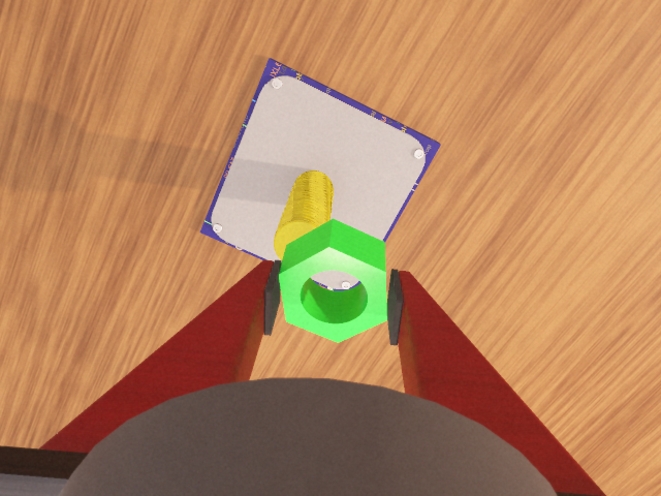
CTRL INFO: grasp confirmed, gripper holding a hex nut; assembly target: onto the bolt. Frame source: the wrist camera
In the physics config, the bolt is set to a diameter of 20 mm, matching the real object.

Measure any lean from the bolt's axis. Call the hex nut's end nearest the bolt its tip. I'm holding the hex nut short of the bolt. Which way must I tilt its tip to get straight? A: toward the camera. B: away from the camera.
B

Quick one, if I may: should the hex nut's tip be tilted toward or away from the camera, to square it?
Away

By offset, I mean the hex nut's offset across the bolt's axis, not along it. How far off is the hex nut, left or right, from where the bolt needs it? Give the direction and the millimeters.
14 mm right

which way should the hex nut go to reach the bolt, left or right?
left
